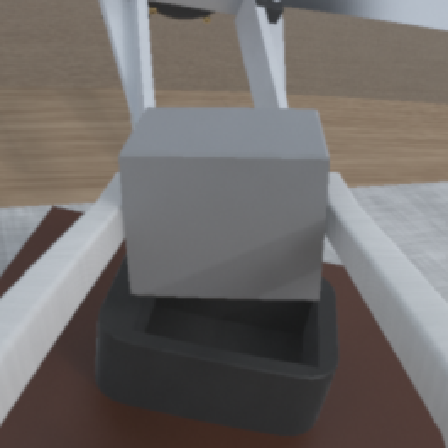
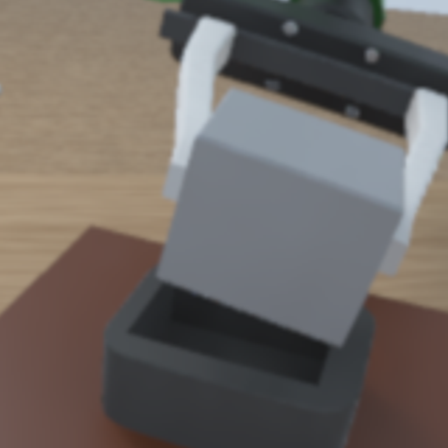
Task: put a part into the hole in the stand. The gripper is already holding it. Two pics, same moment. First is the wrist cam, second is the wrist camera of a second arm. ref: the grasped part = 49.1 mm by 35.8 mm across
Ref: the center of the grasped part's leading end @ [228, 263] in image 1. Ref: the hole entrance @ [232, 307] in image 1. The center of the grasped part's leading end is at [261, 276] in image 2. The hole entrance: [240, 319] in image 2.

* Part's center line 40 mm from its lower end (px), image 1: [227, 130]
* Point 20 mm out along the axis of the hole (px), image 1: [244, 252]
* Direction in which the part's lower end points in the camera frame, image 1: [0.00, 0.91, 0.42]
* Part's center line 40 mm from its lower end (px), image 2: [309, 144]
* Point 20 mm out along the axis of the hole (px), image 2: [249, 257]
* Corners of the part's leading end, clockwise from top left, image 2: [196, 217], [350, 274], [337, 346], [159, 278]
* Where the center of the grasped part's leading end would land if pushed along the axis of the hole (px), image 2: [254, 322]
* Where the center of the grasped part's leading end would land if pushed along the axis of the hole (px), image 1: [219, 305]

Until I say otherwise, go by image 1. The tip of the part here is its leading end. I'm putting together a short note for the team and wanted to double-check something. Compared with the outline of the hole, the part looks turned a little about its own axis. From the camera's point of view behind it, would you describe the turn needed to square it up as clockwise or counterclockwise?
Clockwise

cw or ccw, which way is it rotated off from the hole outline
ccw

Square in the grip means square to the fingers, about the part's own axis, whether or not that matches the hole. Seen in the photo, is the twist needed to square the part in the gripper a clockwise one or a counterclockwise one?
It's a counterclockwise twist.

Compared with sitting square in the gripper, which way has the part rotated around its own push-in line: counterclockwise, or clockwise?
It has rotated clockwise, by 2 degrees.

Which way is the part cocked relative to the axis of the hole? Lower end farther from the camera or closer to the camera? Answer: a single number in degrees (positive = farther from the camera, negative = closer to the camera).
-1

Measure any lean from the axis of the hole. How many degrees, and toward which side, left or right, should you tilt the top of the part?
10 degrees, right
